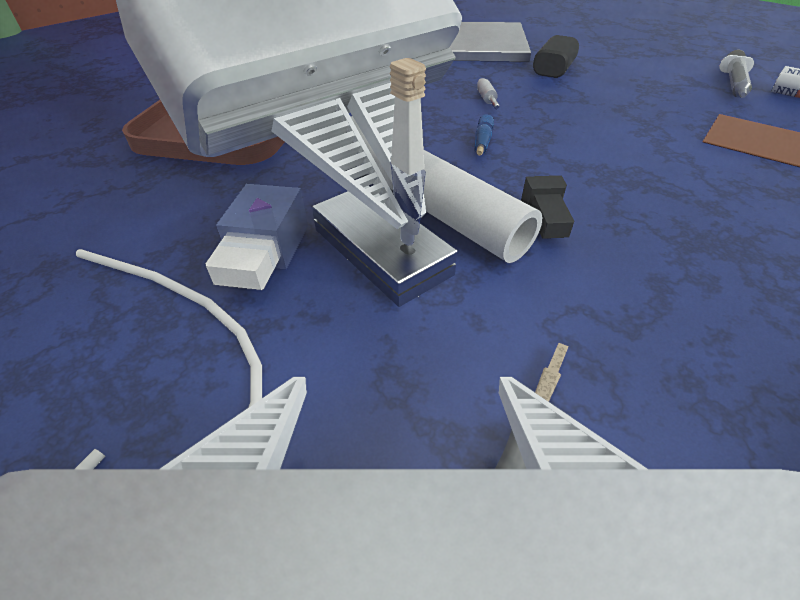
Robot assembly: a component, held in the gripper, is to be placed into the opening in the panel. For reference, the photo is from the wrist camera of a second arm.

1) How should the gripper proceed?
It's lined up and straight, so slide it straight in.
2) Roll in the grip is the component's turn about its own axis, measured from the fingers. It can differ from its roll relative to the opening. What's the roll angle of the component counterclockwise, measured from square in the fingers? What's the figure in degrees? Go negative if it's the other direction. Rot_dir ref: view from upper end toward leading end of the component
0
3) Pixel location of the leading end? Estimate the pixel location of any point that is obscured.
[407, 242]
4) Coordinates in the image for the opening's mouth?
[407, 249]
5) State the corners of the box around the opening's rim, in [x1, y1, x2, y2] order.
[399, 244, 415, 254]
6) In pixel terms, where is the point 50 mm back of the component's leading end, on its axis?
[407, 134]
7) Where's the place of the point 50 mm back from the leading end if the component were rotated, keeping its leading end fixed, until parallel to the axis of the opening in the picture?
[407, 134]
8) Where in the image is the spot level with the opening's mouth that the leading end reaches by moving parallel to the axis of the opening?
[407, 249]
